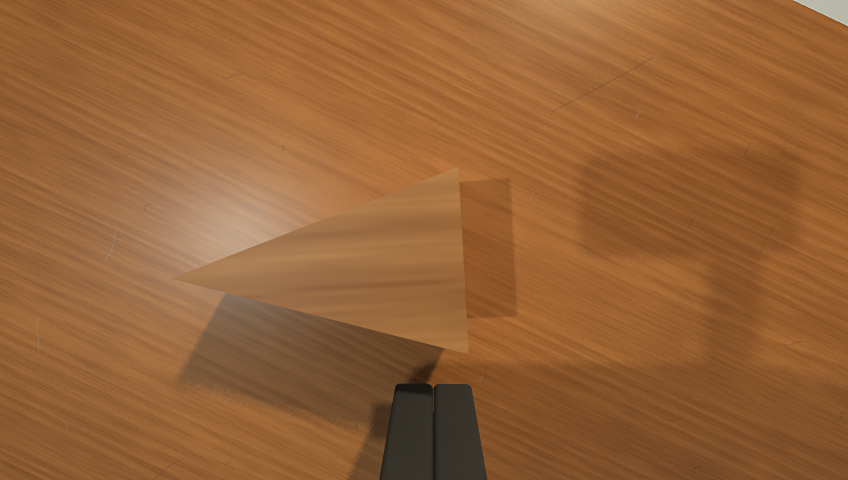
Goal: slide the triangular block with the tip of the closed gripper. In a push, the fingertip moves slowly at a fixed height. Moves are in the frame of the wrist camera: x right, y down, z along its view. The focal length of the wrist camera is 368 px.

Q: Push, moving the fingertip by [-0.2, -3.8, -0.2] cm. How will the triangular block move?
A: It slides, and turns counterclockwise by about 25° (seen from above).

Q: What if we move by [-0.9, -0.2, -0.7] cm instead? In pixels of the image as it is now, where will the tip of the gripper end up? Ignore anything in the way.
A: [402, 410]

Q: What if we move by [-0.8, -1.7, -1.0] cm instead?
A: [405, 362]

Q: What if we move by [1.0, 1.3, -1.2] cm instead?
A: [471, 470]
